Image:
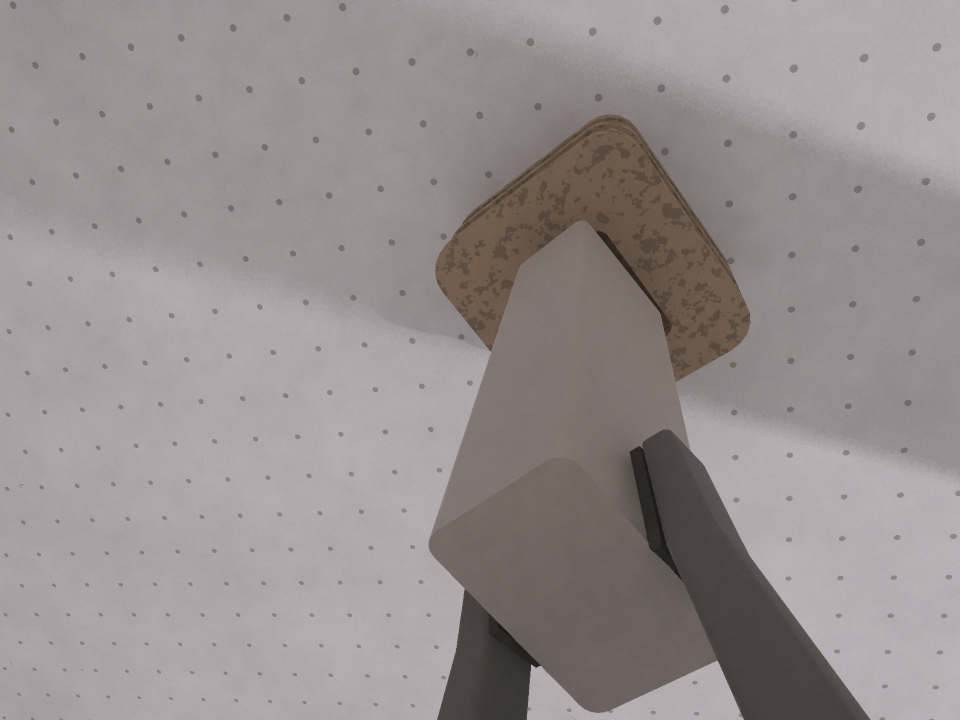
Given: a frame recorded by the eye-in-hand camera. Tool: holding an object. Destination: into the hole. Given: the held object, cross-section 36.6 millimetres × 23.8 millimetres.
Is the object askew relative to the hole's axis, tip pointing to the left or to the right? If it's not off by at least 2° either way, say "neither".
neither
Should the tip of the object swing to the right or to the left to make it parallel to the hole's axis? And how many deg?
Right, 1°
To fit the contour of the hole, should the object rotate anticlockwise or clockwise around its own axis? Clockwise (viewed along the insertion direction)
Clockwise
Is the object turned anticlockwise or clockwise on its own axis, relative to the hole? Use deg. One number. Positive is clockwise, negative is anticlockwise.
-2
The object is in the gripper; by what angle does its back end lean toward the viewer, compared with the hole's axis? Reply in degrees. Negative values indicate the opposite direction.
+1
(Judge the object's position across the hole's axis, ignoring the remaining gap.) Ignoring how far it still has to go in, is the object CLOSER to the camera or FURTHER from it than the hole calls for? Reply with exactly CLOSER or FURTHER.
CLOSER
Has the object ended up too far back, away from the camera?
No
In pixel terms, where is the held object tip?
(589,294)
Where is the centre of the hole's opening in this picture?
(603,302)
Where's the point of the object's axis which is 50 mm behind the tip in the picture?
(587,370)
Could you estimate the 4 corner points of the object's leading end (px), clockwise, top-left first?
(514,269), (583,216), (665,319), (595,366)
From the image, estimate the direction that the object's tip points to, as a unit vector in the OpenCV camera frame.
[0.14, -0.40, 0.90]
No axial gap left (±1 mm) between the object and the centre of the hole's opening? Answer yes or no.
No
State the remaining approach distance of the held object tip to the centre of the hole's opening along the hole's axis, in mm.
8 mm
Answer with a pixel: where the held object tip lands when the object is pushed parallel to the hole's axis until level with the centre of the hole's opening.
(590,284)
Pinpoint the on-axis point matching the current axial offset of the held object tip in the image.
(602,313)
